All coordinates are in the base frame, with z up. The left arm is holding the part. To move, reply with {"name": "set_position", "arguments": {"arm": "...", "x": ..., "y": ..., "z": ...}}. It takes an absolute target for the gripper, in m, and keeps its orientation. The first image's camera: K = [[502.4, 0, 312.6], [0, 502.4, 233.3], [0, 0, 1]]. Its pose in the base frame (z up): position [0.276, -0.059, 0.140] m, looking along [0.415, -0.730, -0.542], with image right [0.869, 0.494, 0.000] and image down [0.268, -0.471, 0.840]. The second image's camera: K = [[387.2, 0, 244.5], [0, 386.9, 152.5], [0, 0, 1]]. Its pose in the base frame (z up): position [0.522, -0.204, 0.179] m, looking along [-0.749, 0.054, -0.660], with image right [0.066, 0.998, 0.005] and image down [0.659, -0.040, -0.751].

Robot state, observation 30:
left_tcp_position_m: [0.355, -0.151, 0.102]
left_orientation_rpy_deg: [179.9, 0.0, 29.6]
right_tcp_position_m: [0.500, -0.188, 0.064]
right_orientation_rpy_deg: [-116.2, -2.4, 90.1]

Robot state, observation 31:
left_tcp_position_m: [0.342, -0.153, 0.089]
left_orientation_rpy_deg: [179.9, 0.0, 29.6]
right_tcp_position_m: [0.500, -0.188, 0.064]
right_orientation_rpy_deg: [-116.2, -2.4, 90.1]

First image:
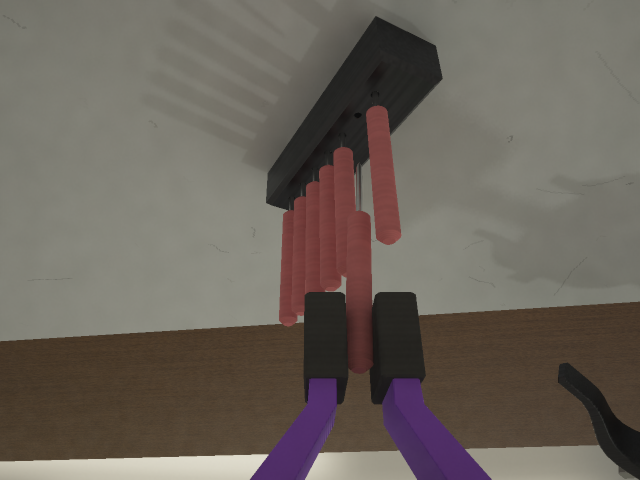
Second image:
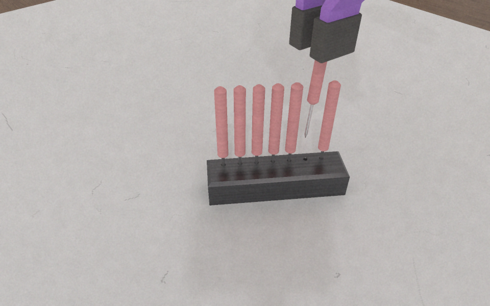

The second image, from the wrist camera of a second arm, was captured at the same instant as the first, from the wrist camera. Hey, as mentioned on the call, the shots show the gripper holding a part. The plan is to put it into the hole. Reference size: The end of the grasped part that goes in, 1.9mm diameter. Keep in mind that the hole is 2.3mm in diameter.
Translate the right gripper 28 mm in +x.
{"name": "set_position", "arguments": {"arm": "right", "x": 0.528, "y": -0.188, "z": 0.064}}

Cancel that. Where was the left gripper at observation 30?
[0.355, -0.151, 0.102]

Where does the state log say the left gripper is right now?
[0.342, -0.153, 0.089]
